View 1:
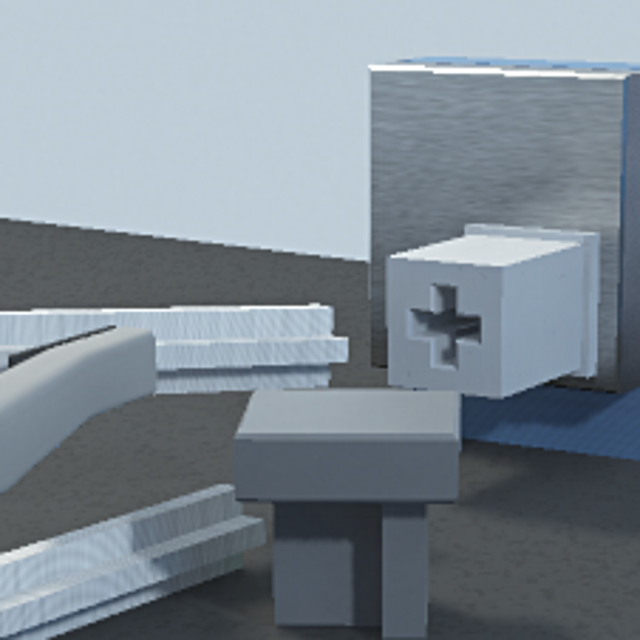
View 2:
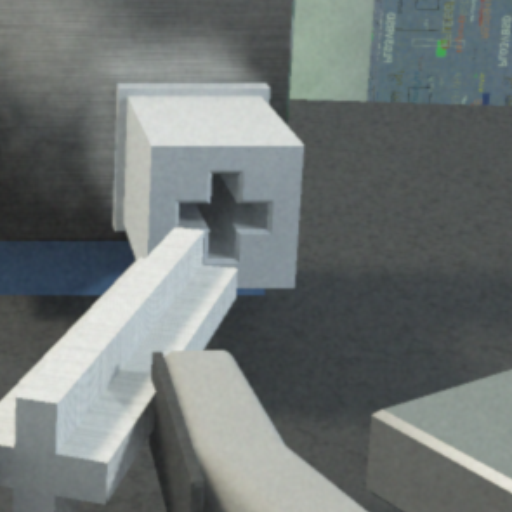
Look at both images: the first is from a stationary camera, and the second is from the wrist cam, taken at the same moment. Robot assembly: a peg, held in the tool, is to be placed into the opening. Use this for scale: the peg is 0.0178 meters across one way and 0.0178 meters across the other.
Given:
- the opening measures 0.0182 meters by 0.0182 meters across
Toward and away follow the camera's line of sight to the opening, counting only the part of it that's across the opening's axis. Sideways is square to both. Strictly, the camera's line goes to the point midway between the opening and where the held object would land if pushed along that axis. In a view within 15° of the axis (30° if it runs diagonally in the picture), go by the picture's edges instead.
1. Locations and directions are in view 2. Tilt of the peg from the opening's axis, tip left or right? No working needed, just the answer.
Right
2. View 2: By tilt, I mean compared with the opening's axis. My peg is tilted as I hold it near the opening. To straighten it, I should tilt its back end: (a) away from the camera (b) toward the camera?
a
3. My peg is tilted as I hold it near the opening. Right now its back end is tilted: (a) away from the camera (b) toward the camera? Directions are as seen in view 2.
b
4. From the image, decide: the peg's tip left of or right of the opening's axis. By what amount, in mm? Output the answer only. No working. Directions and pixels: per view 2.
11.3 mm left
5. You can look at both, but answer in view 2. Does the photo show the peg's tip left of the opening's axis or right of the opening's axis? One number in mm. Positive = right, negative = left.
-11.3
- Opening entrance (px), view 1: (443, 327)
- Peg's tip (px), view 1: (324, 345)
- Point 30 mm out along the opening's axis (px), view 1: (376, 348)
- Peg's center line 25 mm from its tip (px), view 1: (233, 348)
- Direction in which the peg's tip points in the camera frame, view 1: [0.81, -0.09, 0.58]
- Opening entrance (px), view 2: (223, 217)
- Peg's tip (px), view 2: (187, 277)
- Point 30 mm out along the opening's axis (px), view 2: (254, 271)
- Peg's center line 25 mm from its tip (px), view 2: (156, 316)
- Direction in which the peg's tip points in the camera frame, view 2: [0.35, -0.14, 0.92]
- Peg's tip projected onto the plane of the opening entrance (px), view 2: (162, 218)
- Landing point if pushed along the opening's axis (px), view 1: (397, 323)
